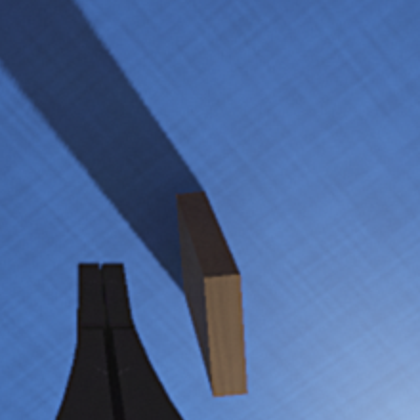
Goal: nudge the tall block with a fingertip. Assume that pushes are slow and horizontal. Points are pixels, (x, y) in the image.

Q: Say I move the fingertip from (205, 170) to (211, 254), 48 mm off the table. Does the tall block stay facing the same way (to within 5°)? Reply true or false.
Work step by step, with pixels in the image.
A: In the image, it goes mostly down.
The center of mass is at (208, 286). Projected to the push's height, it's at (213, 300).
The push's line passes through the center of mass.
Pushing down, through the center of mass, slides it with almost no turn.
Answer: true
